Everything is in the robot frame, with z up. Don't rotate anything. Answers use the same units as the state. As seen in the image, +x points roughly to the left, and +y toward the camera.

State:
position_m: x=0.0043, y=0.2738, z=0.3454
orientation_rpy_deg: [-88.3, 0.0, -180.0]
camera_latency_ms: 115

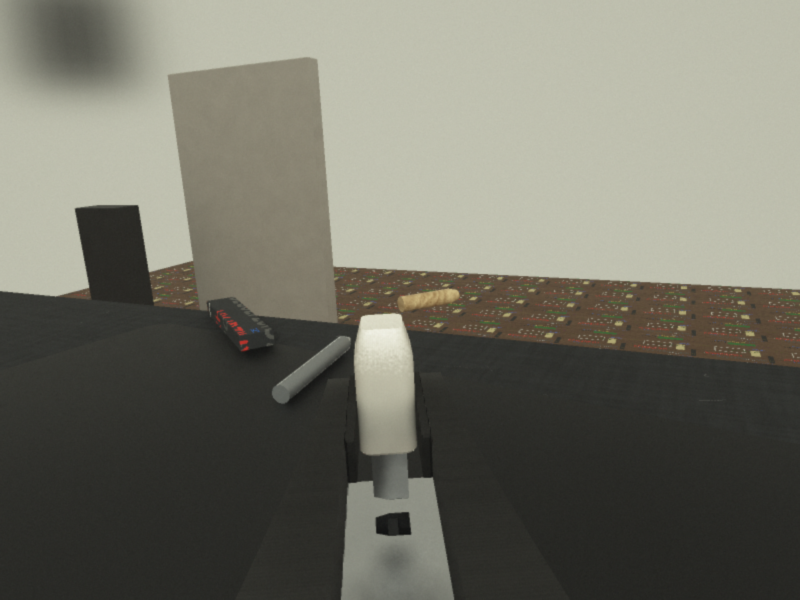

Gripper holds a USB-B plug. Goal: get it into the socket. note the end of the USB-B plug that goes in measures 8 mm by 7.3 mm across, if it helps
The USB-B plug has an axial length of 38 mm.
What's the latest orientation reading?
[-88.3, 0.0, -180.0]
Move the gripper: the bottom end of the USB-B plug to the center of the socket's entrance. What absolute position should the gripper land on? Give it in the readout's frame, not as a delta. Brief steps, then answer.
Now at x=0.0043, y=0.2738, z=0.3454
Move by x=0.0000, y=0.0000, z=-0.0085
x: 0.0043 + 0.0000 = 0.0043
y: 0.2738 + 0.0000 = 0.2738
z: 0.3454 - 0.0085 = 0.3369
Answer: x=0.0043, y=0.2738, z=0.3369
